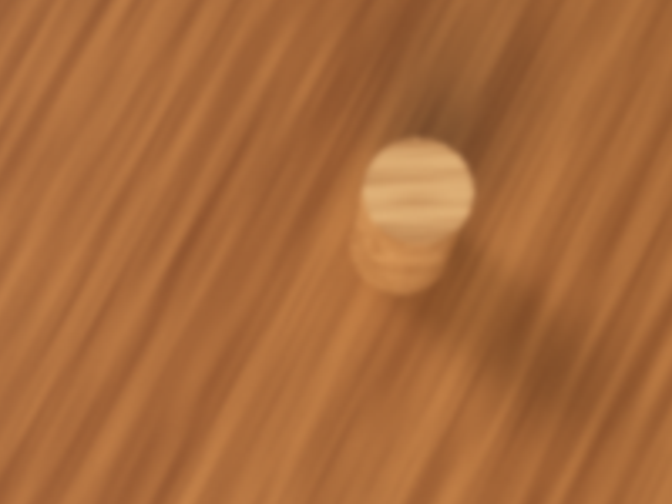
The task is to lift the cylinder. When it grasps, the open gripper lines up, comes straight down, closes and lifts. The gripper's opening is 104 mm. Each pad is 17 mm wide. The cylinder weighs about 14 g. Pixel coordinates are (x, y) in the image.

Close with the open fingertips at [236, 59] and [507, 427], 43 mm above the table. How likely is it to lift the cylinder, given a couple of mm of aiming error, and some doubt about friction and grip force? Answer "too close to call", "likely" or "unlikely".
too close to call
